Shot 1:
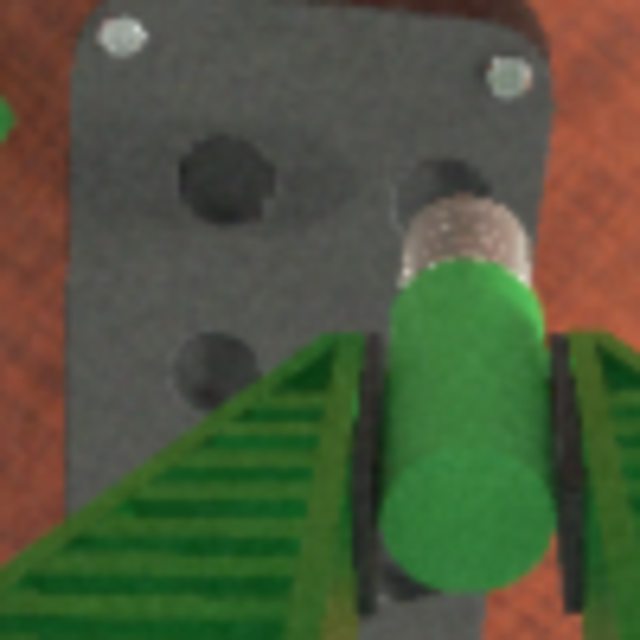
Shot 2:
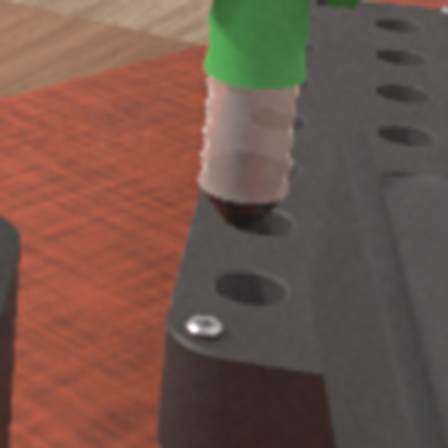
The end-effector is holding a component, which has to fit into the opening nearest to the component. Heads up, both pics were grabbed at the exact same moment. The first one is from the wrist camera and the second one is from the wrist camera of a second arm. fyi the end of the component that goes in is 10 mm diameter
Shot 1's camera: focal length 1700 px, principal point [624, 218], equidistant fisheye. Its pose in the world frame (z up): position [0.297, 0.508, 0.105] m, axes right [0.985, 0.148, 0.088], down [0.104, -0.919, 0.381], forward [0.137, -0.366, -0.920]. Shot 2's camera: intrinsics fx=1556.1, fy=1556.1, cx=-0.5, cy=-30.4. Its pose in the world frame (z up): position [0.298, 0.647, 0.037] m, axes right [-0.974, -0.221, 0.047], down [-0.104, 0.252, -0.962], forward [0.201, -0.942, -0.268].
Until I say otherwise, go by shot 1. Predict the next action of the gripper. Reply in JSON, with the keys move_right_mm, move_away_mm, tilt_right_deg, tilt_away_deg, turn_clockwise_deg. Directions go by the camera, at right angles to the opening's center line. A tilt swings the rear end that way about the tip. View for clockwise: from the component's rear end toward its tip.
{"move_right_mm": -2.5, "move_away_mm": 1.4, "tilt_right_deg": 0, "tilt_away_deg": 0, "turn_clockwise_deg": 0}
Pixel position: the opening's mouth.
[442, 205]
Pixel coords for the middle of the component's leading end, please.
[465, 232]
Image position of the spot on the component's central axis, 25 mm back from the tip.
[466, 342]
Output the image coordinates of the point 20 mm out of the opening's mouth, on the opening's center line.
[440, 282]
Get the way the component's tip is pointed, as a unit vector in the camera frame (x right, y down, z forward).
[-0.09, -0.38, 0.92]
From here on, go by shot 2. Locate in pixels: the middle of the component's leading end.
[240, 221]
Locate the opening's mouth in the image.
[250, 286]
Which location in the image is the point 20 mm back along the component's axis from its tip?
[253, 88]
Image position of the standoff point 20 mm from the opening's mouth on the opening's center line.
[263, 157]
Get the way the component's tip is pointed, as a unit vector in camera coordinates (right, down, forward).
[-0.05, 0.96, 0.27]
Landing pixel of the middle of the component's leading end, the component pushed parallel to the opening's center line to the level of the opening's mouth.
[233, 289]
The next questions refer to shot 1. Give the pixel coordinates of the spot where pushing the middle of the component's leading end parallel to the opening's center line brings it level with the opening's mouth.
[465, 194]
